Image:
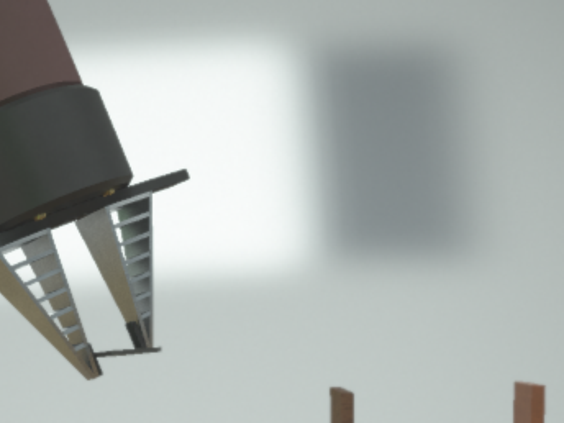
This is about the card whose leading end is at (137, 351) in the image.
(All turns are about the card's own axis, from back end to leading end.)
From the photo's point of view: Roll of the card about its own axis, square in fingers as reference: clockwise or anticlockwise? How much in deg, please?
Clockwise, 20°

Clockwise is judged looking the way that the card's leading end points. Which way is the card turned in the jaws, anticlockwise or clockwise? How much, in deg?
Anticlockwise, 20°

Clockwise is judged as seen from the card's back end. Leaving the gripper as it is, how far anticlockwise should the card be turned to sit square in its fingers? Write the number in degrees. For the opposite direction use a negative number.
-20

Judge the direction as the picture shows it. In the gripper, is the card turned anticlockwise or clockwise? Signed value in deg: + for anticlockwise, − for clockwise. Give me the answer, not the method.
-20
